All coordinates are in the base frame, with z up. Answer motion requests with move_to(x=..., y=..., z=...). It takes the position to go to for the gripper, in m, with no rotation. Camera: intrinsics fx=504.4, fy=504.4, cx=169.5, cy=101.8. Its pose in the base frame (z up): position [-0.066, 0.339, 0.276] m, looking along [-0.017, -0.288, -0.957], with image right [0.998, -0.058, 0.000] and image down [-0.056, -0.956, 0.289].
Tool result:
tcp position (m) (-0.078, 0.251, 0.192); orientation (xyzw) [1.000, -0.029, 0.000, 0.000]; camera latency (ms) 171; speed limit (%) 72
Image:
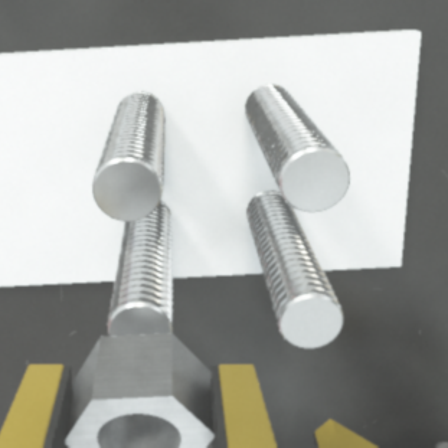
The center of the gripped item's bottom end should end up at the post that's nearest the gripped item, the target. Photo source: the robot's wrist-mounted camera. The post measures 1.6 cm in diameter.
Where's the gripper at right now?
(-0.078, 0.251, 0.192)

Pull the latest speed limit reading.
72%
